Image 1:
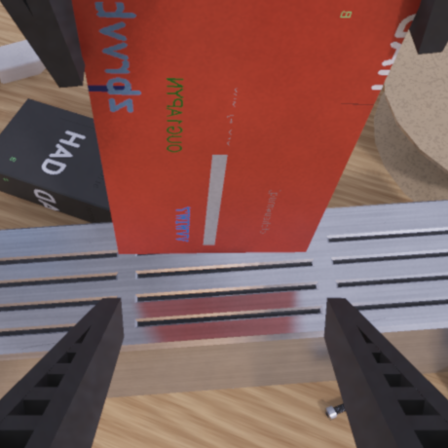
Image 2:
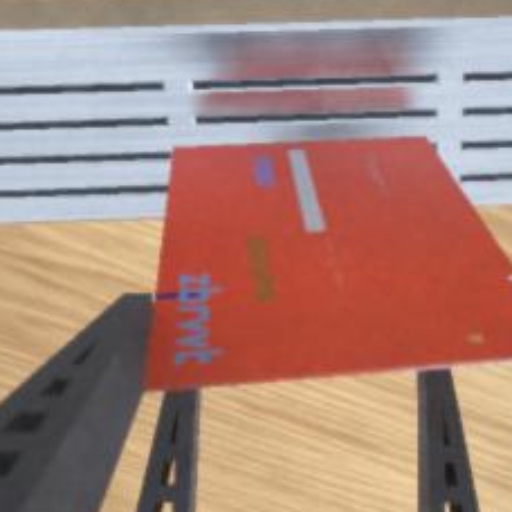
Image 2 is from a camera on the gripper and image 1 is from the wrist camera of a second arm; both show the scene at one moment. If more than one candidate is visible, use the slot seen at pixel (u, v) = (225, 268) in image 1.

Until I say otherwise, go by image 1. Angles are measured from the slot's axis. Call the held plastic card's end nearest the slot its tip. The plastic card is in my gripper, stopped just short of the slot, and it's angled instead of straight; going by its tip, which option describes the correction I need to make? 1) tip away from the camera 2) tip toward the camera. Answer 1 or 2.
2

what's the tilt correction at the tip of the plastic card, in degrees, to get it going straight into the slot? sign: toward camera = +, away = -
+2.3°

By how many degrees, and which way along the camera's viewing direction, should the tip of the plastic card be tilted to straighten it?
2.3° toward the camera

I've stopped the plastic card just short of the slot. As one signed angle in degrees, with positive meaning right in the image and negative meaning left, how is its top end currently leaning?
5.2°

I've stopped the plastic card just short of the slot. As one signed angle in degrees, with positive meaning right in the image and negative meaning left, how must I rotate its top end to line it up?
-5.2°

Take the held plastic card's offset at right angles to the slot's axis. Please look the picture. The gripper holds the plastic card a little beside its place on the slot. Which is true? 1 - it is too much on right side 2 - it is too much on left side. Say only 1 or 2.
2

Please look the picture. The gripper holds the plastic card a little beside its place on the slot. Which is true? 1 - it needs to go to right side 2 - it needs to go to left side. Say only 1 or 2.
1

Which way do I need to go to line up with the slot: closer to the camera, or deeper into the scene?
Deeper into the scene.

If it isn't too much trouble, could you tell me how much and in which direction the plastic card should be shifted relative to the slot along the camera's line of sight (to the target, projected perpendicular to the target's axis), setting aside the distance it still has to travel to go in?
2 mm away from the camera
